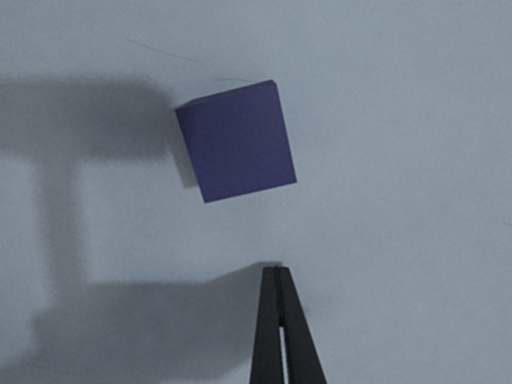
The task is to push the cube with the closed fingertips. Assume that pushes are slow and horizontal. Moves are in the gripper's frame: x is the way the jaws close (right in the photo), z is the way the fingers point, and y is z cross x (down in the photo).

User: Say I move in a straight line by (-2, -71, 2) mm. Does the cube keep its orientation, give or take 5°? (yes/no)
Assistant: no

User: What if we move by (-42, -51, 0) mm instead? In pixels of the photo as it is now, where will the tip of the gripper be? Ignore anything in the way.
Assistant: (179, 170)

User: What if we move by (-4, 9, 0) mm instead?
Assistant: (266, 285)

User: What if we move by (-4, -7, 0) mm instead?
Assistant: (267, 257)
